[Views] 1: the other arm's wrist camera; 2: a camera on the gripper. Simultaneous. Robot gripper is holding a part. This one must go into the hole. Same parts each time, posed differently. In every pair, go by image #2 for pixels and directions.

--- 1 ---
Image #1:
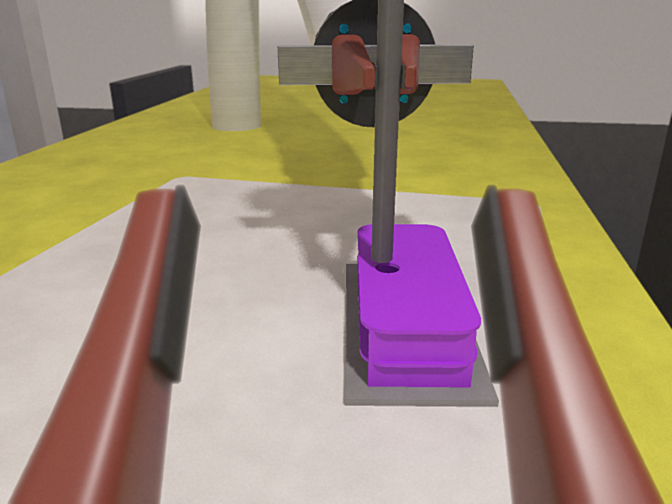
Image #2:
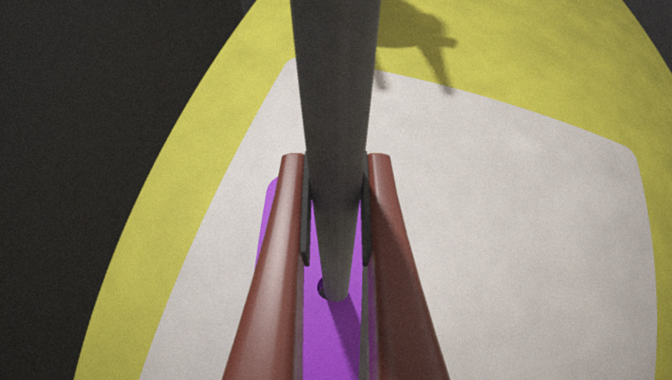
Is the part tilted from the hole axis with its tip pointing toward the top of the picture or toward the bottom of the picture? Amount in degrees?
down, 2°

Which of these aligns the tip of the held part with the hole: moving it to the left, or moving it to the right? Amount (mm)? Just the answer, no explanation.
left, 2.8 mm

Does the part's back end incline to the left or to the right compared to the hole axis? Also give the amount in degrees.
0°
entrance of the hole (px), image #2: (330, 287)

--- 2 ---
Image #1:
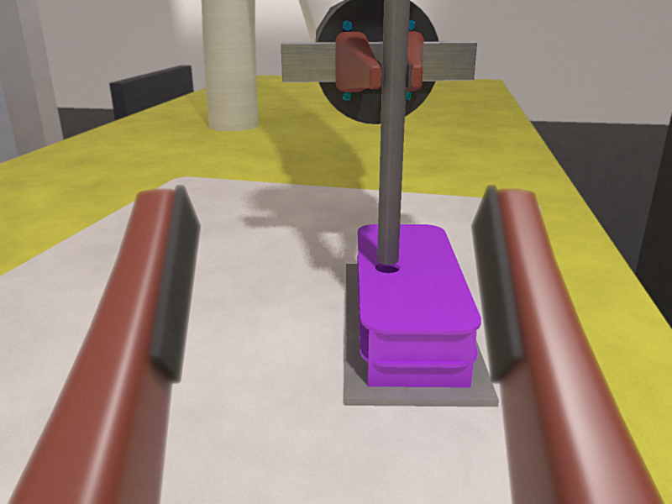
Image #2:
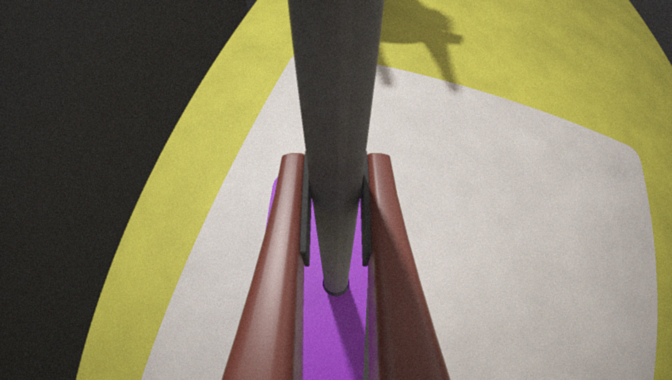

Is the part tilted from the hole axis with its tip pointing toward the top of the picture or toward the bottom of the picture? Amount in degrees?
0°

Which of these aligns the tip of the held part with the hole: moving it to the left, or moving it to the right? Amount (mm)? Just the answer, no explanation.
0.0 mm

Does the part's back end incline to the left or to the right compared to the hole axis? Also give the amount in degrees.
0°
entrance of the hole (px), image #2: (335, 283)

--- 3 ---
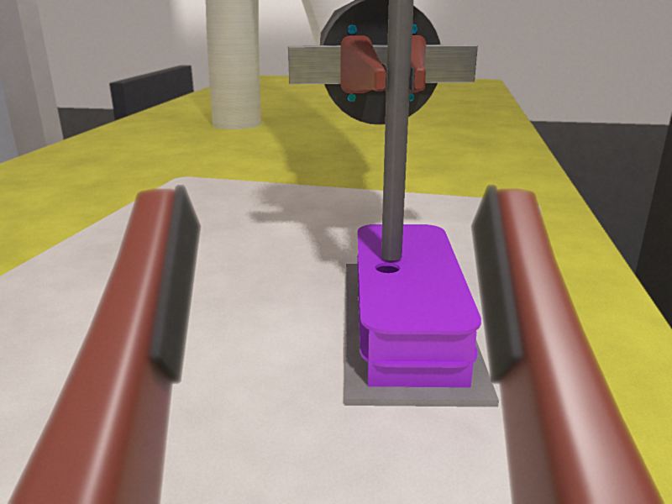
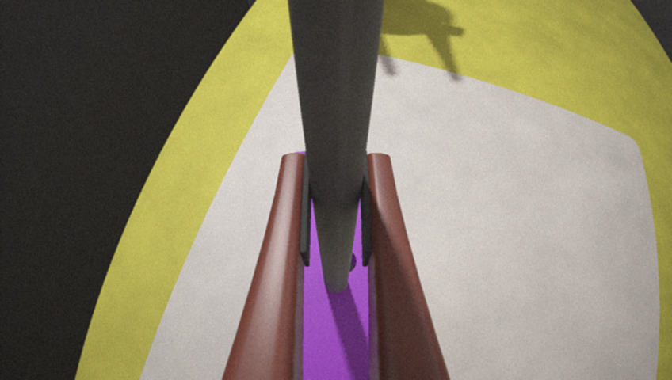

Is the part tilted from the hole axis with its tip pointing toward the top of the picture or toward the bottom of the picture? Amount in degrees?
0°

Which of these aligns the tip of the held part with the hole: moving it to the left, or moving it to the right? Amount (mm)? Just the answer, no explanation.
right, 3.3 mm

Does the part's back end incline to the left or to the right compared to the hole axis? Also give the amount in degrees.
0°
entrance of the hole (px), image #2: (343, 261)

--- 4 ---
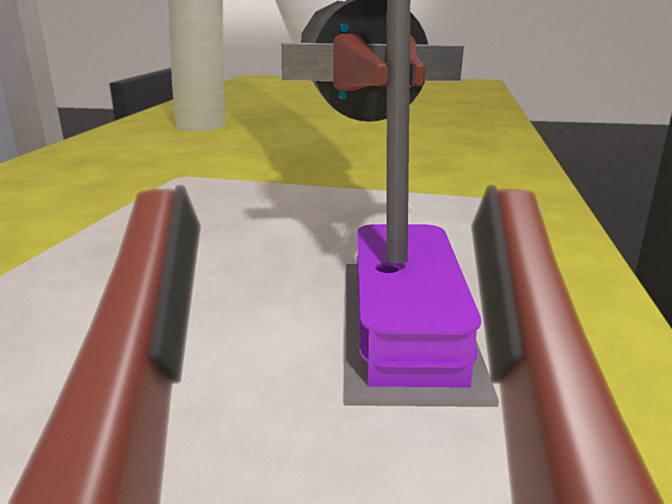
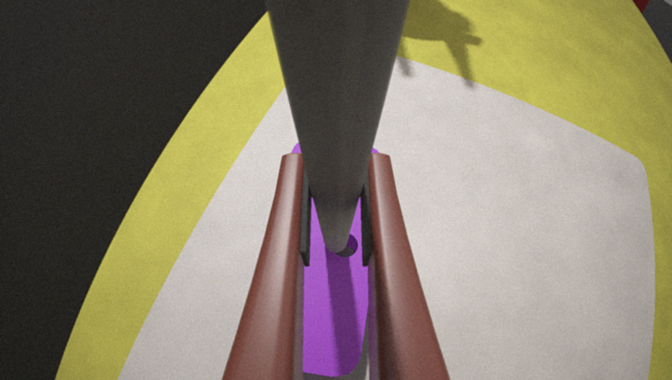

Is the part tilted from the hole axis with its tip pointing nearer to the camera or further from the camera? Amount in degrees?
further, 13°

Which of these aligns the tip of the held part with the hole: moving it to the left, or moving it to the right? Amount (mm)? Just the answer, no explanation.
right, 4.7 mm
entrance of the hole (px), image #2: (344, 244)

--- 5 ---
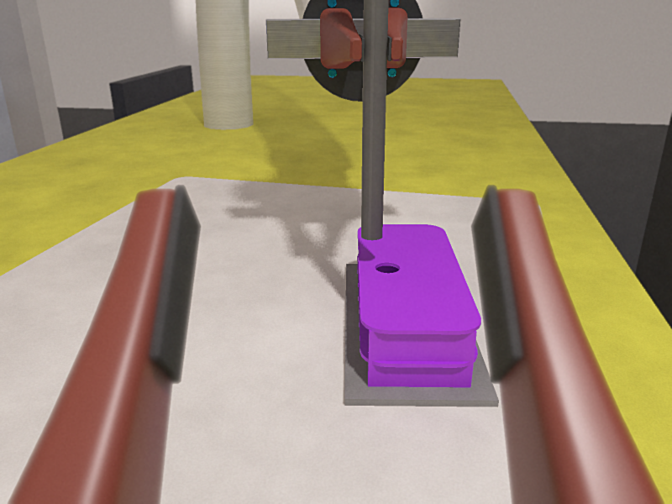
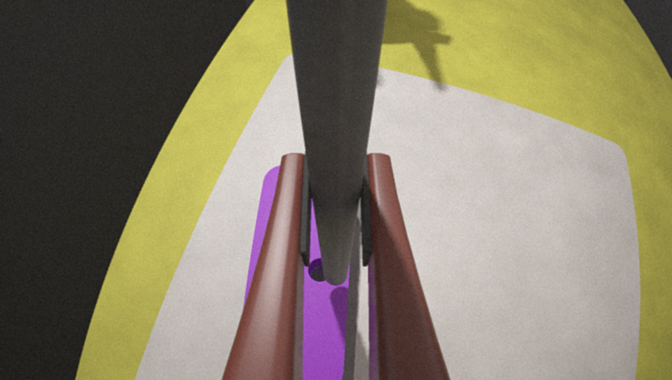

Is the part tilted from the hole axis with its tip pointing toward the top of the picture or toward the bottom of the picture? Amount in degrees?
up, 2°

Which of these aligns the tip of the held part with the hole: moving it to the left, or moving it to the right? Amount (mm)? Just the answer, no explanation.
left, 7.8 mm

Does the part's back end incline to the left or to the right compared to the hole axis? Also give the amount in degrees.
0°
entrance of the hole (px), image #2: (320, 269)

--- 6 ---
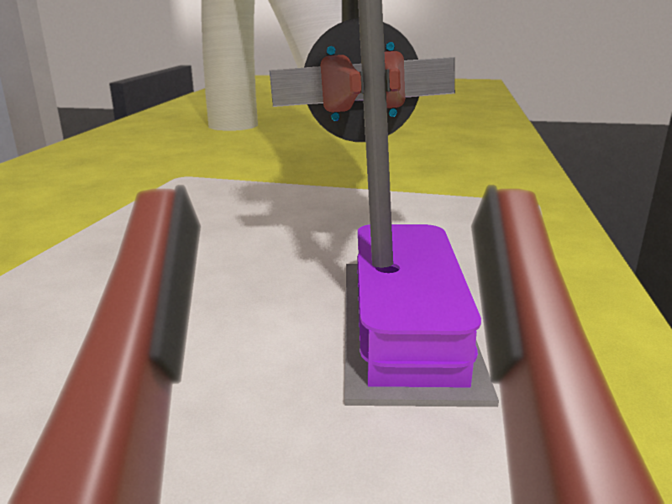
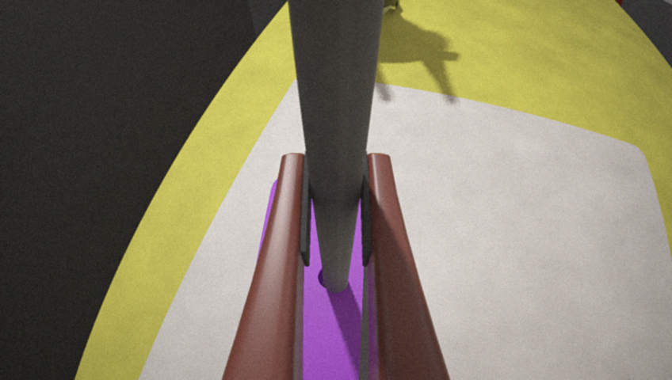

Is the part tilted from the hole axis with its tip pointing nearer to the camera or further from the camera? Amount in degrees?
further, 8°

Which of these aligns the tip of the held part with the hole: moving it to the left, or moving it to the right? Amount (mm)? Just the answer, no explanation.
left, 1.7 mm

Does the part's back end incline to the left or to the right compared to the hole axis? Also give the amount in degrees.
right, 2°
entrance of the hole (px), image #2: (331, 276)
